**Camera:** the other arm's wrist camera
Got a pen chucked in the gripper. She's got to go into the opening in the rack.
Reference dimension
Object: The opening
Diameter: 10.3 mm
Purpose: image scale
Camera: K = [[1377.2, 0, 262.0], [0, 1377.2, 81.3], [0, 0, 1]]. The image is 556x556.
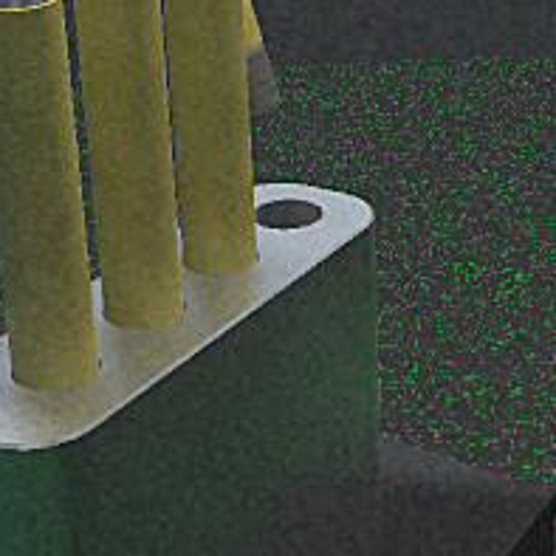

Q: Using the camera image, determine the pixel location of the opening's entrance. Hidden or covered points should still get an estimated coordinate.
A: (286, 214)
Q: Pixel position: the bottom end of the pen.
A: (250, 116)
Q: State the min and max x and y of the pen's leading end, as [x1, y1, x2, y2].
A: [224, 105, 276, 127]
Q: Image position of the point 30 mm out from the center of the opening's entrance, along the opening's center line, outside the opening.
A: (277, 10)
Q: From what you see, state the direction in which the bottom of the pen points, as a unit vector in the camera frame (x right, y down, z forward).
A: [0.29, 0.92, 0.24]
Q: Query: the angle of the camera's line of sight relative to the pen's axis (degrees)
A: 75
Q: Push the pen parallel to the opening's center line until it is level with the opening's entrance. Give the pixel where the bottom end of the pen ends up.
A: (255, 200)
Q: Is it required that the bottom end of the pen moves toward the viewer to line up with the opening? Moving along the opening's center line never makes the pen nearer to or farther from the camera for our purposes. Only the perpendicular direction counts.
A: Yes
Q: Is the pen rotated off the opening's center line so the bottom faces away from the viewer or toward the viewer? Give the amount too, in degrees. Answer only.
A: 4° toward
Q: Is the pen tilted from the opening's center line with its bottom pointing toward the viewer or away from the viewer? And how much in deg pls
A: 4° toward
